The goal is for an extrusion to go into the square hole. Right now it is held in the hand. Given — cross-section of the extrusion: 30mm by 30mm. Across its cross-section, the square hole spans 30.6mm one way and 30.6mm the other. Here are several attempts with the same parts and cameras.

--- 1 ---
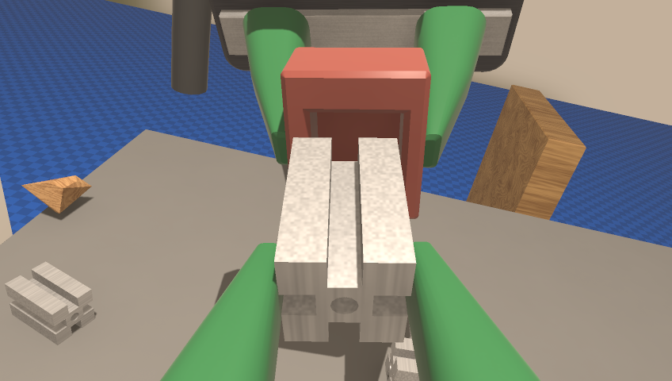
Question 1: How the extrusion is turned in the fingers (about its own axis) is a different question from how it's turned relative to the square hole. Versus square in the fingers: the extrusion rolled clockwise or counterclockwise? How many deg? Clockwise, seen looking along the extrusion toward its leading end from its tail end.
0°
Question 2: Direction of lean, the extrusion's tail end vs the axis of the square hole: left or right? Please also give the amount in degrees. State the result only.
4° right
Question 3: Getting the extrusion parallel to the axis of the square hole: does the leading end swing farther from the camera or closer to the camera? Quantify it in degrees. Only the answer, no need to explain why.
8° farther
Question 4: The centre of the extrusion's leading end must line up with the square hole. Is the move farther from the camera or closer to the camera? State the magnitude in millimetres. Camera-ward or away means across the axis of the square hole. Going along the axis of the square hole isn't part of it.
0.5 mm farther
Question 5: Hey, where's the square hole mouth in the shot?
(356, 157)
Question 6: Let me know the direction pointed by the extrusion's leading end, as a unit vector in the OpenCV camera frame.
[0.01, -0.64, 0.77]

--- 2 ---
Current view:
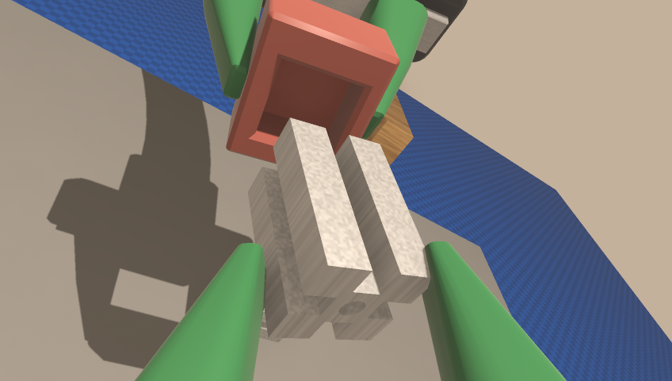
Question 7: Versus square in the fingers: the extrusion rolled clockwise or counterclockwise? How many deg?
30° clockwise
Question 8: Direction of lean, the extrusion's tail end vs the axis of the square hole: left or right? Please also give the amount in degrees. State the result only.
8° right
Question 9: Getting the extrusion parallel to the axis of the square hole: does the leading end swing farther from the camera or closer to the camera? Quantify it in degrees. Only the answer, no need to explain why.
9° farther
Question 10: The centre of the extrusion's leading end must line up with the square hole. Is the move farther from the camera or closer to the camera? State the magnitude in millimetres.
0.2 mm farther
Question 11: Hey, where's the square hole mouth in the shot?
(309, 113)
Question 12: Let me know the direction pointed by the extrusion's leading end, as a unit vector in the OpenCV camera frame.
[-0.23, -0.73, 0.65]

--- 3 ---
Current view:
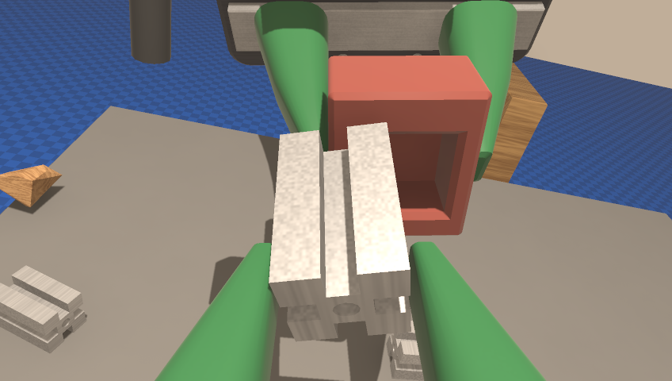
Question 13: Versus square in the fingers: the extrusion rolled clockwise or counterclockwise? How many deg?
7° counterclockwise
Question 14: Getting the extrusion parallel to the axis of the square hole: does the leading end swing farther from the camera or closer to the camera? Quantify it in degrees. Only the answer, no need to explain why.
11° farther
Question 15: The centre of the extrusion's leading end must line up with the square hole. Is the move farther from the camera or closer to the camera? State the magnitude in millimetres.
10.3 mm farther
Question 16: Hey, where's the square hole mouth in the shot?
(404, 179)
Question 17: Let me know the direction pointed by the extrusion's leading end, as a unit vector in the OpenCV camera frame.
[-0.03, -0.75, 0.67]

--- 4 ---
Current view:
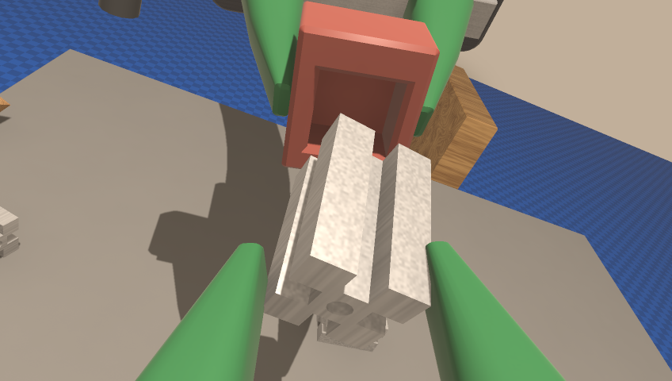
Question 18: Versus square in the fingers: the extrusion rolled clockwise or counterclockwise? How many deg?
28° clockwise
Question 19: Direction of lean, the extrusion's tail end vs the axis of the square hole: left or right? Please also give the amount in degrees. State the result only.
10° left
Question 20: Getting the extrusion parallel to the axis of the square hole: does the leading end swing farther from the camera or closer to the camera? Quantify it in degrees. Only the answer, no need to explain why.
9° farther
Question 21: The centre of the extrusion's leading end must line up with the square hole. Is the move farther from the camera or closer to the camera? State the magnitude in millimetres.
0.1 mm farther
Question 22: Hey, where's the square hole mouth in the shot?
(355, 119)
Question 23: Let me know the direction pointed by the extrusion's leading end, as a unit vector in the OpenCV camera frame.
[0.14, -0.72, 0.68]

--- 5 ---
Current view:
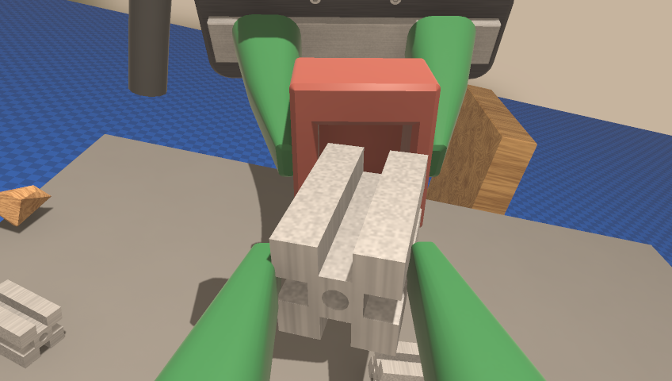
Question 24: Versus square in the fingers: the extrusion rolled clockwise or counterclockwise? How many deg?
0°
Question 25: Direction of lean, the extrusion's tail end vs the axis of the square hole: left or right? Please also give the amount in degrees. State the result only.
16° left
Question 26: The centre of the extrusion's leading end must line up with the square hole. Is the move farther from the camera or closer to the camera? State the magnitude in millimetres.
0.8 mm closer
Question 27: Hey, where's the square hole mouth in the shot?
(363, 169)
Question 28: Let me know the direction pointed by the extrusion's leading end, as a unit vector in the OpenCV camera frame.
[0.26, -0.53, 0.81]

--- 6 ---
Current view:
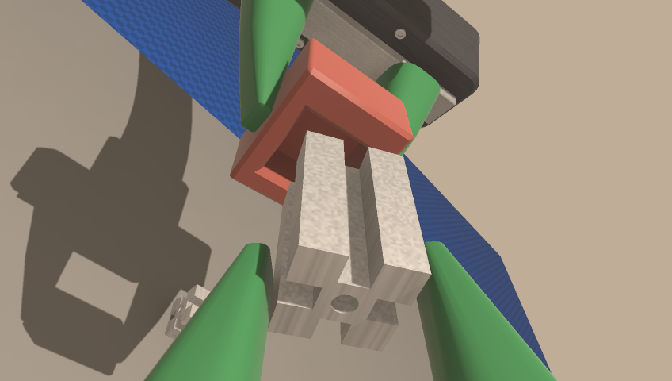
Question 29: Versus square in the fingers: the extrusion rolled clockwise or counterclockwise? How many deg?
18° clockwise
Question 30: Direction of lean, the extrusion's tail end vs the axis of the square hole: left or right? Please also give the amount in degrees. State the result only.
0°
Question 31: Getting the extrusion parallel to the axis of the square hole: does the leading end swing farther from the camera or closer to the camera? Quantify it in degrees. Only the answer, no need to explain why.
0°
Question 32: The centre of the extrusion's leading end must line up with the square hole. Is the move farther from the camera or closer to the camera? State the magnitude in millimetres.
11.0 mm farther
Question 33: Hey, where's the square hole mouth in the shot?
(317, 163)
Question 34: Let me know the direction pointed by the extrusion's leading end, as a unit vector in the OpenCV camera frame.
[-0.01, -0.60, 0.80]

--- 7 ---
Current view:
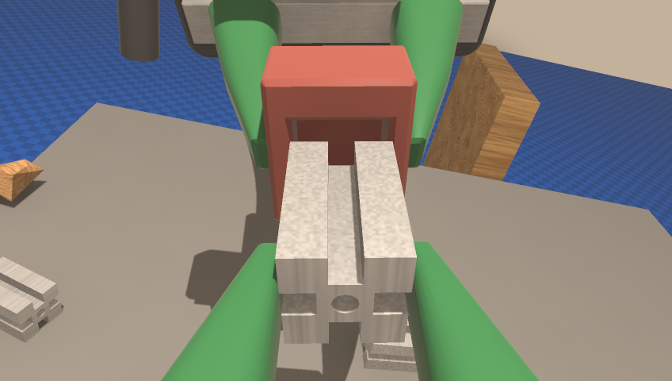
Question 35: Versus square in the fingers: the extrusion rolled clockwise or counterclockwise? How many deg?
0°
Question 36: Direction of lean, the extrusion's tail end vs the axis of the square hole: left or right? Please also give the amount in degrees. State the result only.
0°
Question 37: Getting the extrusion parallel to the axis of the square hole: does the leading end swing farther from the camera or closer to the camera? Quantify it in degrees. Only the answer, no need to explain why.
0°
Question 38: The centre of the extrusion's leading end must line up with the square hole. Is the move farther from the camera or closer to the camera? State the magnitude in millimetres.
0.0 mm
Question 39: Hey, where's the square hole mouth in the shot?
(340, 163)
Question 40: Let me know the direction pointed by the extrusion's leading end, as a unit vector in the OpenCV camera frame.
[-0.01, -0.60, 0.80]

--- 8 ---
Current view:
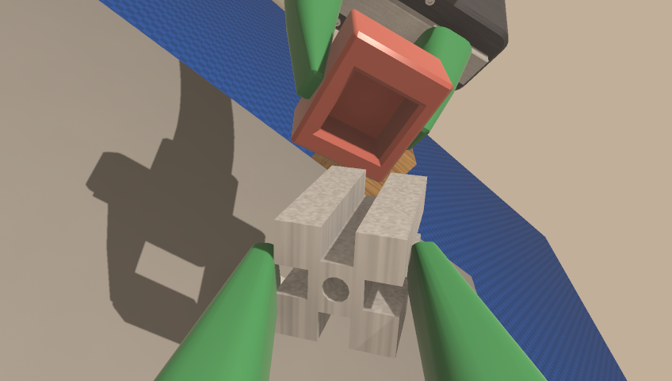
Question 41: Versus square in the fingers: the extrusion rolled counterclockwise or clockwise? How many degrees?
3° clockwise
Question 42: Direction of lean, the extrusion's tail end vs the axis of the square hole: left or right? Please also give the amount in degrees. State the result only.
13° left
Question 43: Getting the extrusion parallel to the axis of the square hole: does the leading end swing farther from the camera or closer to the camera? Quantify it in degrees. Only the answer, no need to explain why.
21° closer
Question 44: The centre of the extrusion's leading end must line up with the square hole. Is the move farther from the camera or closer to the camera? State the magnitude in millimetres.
2.7 mm closer
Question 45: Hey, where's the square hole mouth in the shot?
(368, 120)
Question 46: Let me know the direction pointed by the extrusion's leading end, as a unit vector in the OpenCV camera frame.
[0.27, -0.31, 0.91]
